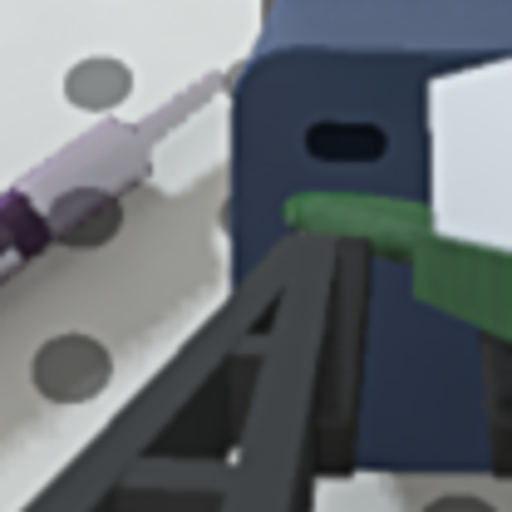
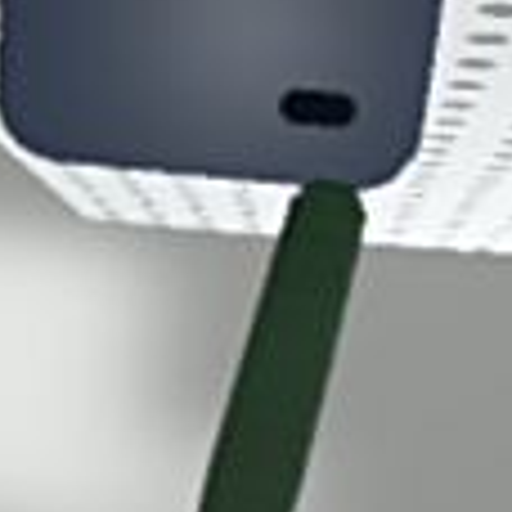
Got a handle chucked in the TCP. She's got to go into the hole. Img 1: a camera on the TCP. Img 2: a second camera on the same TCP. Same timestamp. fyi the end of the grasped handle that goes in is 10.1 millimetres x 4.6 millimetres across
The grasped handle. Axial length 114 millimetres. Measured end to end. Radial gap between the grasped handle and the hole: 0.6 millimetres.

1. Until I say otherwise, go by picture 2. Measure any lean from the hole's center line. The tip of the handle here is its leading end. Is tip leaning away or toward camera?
toward
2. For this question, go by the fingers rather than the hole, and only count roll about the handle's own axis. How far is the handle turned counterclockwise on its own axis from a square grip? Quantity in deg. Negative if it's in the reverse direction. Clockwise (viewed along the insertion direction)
2
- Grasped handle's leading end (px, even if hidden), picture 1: (322,211)
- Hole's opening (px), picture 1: (345,142)
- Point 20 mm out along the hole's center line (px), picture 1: (337,190)
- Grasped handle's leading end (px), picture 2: (334,188)
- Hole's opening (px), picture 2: (317,108)
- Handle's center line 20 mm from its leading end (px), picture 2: (301,307)
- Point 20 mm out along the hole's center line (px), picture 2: (320,172)
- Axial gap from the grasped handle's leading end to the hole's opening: 25.4 mm
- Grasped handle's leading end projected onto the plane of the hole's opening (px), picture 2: (328,104)
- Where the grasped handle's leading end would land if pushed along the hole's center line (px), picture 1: (335,147)
